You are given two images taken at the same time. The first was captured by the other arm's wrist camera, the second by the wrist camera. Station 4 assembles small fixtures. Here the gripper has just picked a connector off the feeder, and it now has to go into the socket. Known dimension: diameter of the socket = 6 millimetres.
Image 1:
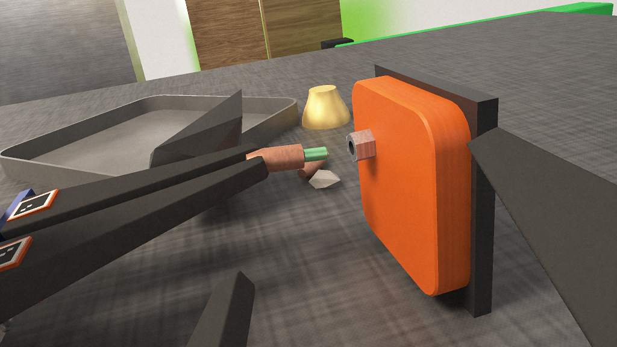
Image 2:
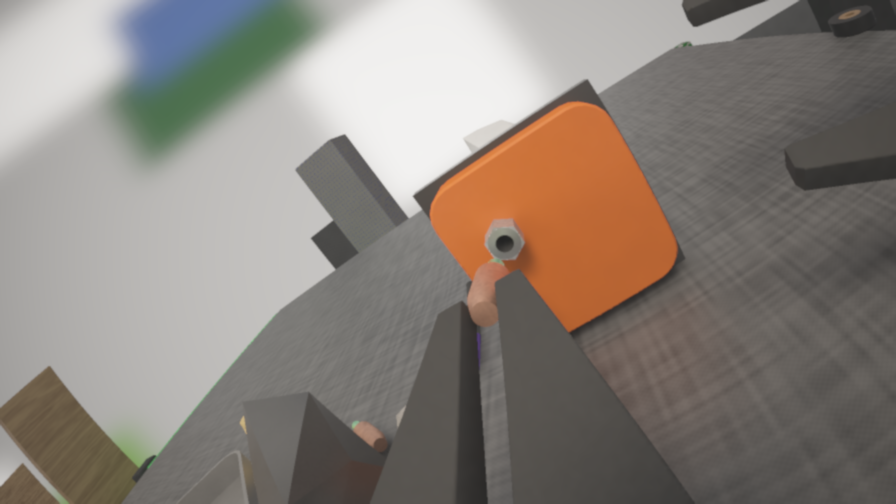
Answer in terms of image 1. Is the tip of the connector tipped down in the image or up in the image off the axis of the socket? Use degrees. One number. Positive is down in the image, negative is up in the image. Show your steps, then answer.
Tip at [327, 152]
20 mm back along its center line: [280, 158]
If it were straight, that would be at [280, 163]
The difference has a component of 4.8 px up in the image
At about 2.45 px/mm, that's 4.8 / 2.45 = 2.0 mm
Its rear end leans asin(2.0 / 20) = 6° that way, so its tip points down in the image
=> +6

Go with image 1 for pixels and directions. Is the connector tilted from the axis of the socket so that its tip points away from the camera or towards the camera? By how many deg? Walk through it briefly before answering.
If it were straight, the connector would be seen about 76° from end-on
It's seen about 75° from end-on
Its rear end leans 76 - 75 = 1° towards the camera, so its tip points away from the camera
=> Away, 1°

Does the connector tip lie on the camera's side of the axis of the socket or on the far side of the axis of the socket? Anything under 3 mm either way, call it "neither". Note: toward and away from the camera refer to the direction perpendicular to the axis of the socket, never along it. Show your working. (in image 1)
Image 1: tip at [327, 152], socket at [351, 147]
Image 2: tip at [495, 266], socket at [504, 243]
Let g be the gap along the axis, d the offset away from image 1's camera, and s the offset downward in image 1
s ≈ -0.2 mm
In image 1 it looks 10.3 mm out along the axis: 0.96 g + 0.29 d = 10.3
In image 2 it looks 6.7 mm out along the axis: 0.35 g + 0.74 d + 0.57 s = 6.7
Solving: g = 9.3 mm, d = 4.8 mm
=> Far side
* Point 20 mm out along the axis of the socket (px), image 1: [305, 158]
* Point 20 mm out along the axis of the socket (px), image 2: [506, 268]
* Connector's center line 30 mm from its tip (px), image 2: [486, 307]
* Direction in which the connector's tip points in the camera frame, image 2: [0.18, -0.30, 0.94]
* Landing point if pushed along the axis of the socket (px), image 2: [495, 254]
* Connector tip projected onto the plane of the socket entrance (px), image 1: [348, 148]
